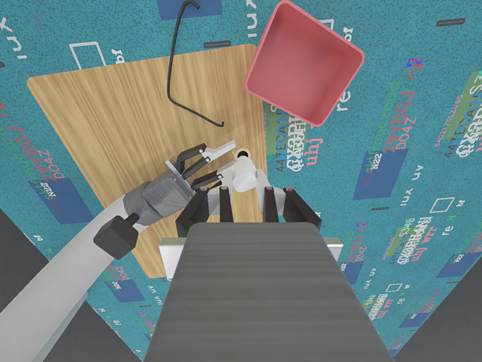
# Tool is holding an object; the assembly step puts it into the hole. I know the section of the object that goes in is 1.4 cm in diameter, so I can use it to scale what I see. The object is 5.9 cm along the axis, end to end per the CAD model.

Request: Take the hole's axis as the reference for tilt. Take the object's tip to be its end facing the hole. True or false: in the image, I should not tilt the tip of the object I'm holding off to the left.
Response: False

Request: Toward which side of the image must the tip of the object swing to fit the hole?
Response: Left

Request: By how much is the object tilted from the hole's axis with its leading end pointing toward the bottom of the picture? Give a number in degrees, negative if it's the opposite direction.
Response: -3

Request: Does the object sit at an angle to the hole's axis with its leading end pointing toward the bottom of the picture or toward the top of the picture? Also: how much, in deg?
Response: Up, 3 degrees

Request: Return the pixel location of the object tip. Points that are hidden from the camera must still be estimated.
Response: [243, 160]

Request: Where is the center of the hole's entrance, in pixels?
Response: [242, 156]

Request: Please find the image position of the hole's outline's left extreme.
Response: [237, 156]

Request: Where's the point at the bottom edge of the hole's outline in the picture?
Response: [242, 161]

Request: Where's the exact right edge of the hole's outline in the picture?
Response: [248, 155]

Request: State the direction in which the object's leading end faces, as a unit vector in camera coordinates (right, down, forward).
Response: [-0.02, -0.45, 0.90]

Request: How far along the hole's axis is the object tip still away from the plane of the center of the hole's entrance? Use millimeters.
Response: Hard to tell at this size: about 7 to 31 mm. A closer look would settle it.

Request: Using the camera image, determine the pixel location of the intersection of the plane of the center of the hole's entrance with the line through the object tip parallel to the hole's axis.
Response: [240, 156]
